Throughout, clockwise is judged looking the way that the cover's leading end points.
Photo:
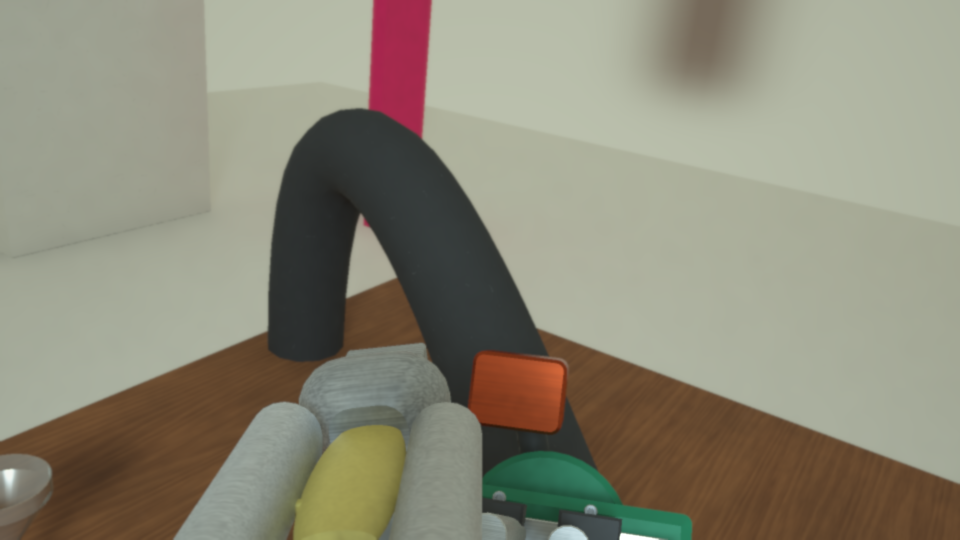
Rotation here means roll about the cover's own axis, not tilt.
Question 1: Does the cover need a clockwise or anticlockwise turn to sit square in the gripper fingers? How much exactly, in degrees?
6° clockwise
